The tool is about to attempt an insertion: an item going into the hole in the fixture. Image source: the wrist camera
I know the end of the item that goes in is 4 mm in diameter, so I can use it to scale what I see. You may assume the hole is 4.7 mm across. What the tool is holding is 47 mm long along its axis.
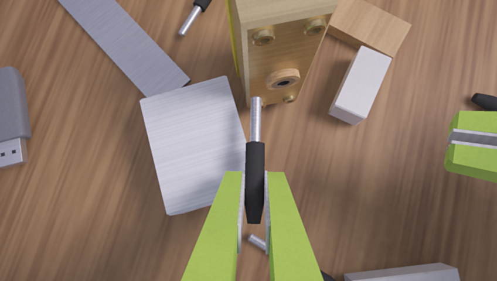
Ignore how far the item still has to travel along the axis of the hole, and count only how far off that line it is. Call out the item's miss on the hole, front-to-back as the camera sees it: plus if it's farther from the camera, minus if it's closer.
+3.8 mm

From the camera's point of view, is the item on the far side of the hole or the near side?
The far side

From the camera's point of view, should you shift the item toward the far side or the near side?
The near side

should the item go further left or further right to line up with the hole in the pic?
further right

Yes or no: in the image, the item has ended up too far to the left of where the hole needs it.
Yes

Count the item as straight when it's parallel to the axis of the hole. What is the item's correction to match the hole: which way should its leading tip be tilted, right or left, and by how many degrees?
Left, 12.8 degrees

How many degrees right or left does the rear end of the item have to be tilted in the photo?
12.8° right.

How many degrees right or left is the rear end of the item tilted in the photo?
12.8° left.
